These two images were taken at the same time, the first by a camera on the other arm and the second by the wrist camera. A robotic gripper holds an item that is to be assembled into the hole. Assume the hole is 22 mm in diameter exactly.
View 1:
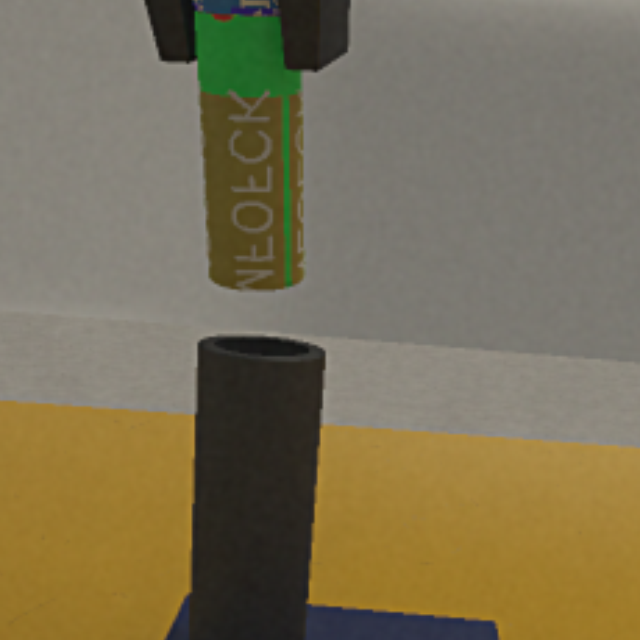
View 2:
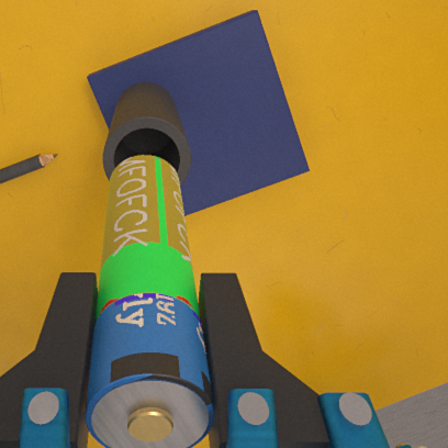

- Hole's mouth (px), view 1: [262, 346]
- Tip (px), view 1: [256, 277]
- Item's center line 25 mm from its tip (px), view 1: [253, 160]
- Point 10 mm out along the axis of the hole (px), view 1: [264, 302]
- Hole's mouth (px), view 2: [146, 160]
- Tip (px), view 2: [144, 185]
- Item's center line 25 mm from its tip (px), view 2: [145, 239]
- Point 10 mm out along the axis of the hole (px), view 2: [147, 170]
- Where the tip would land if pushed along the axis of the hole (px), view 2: [144, 168]
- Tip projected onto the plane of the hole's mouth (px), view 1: [253, 347]

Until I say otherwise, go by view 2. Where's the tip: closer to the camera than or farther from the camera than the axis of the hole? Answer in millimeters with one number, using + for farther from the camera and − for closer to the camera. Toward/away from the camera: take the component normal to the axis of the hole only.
2.7

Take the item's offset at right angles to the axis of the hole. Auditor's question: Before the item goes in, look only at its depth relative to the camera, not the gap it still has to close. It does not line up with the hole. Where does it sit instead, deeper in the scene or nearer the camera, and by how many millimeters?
Deeper in the scene, 2.7 mm

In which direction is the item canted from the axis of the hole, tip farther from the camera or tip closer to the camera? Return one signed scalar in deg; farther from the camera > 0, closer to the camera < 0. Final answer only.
-11

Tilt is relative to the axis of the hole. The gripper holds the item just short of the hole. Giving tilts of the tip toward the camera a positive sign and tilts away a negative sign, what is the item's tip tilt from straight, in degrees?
+11°

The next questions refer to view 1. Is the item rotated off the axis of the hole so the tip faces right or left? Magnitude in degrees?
5° right

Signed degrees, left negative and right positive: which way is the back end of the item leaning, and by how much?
-5°
